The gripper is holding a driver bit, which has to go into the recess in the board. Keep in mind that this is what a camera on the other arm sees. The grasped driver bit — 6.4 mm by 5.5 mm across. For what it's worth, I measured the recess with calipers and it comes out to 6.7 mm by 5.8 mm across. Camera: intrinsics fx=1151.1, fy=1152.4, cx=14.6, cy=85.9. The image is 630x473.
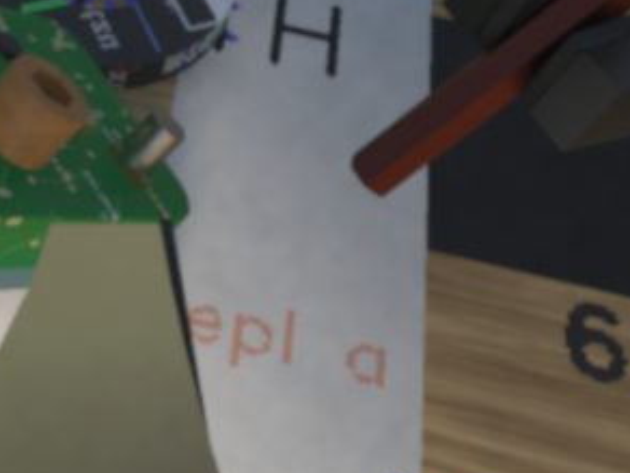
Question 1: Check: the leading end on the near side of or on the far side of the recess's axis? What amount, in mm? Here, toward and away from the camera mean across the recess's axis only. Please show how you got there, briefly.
Leading end at (365, 177), recess at (52, 88)
Gap along the axis ≈ 16.0 mm
Pushed straight in, it lands at (272, 260)
Its miss has a component of 33.6 px to the far side
Scale that way ≈ 3.17 px/mm
Offset = 33.6 / 3.17 = 10.6 mm
Final answer: Far side, 10.6 mm
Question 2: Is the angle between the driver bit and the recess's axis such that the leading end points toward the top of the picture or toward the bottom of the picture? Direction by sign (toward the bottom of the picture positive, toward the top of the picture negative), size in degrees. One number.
-4
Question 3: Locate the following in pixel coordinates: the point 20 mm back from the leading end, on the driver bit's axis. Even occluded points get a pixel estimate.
(502, 71)
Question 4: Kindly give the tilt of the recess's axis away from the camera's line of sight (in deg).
66°
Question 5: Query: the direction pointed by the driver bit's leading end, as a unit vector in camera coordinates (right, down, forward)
[-0.63, 0.63, 0.45]
